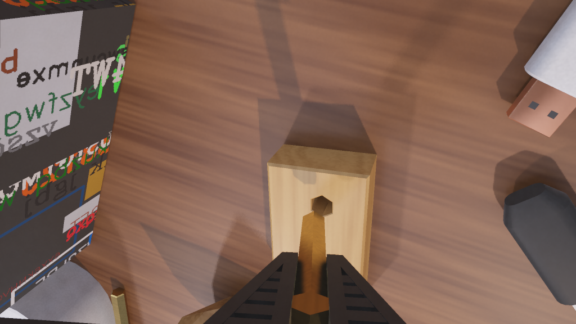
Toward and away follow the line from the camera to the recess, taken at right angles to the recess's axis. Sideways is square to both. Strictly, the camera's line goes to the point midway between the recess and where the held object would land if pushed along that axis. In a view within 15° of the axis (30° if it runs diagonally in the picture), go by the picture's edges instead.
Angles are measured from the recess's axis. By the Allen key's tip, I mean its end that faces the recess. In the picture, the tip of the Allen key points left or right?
left
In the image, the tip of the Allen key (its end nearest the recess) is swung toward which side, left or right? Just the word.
left
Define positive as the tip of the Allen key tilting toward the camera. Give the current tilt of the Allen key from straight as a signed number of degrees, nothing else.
-18.3
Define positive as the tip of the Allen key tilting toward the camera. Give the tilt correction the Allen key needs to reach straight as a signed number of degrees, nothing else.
18.3
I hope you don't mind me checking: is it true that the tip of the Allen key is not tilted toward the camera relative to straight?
Yes
